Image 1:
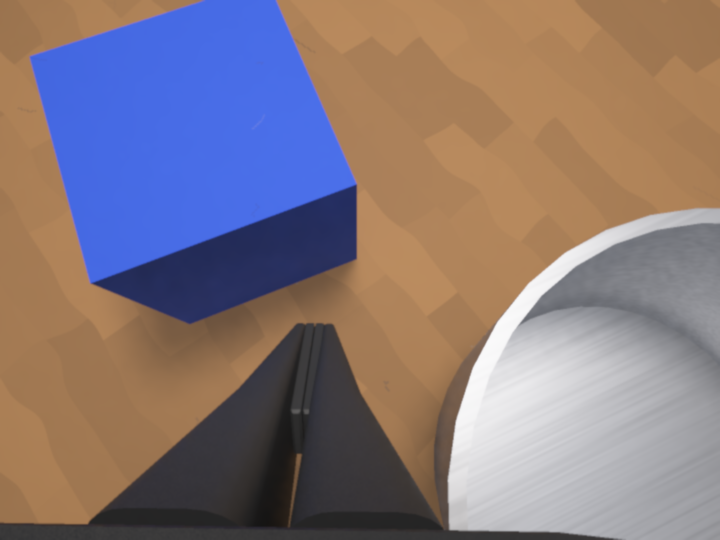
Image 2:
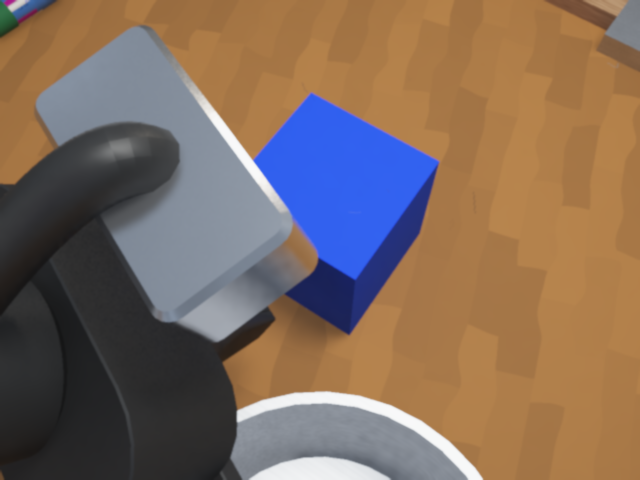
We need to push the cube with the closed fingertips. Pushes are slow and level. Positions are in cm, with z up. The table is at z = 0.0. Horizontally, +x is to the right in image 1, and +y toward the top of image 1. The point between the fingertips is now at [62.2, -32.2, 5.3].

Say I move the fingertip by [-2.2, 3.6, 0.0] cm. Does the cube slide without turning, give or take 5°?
Yes

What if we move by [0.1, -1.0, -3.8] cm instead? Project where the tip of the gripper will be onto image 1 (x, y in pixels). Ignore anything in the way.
[330, 386]

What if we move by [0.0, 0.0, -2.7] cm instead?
[324, 352]

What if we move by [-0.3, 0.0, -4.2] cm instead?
[319, 355]
